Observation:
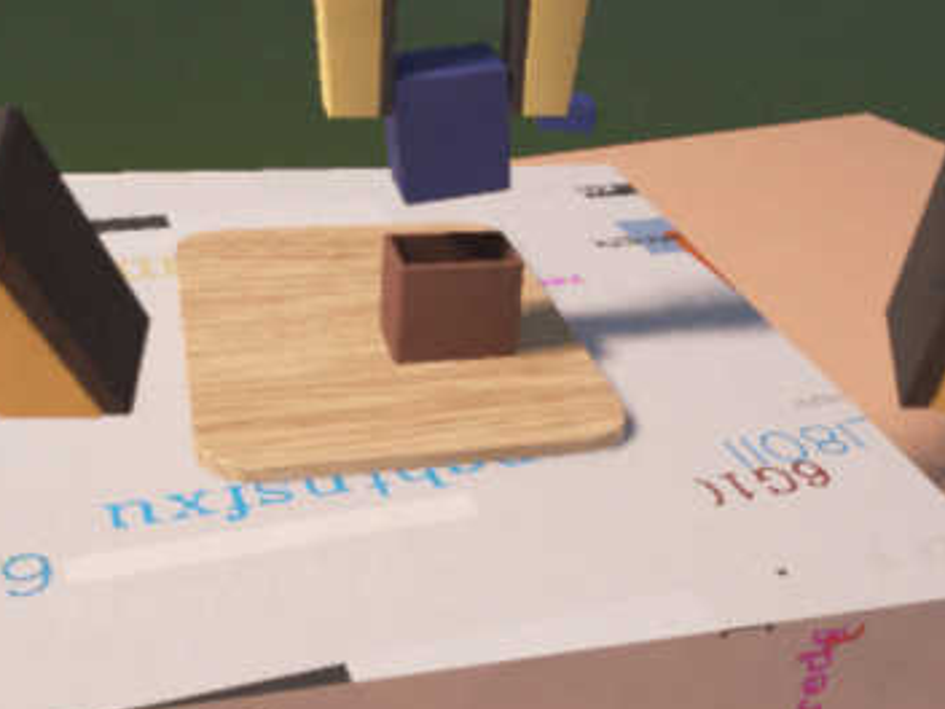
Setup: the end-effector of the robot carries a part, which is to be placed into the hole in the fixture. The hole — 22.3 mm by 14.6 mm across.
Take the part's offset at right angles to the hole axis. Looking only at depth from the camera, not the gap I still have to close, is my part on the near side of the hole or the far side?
It's on the far side.

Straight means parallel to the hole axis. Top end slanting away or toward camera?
toward

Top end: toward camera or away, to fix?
away

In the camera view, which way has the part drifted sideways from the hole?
To the left

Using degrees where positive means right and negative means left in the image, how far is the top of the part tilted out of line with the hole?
-6°
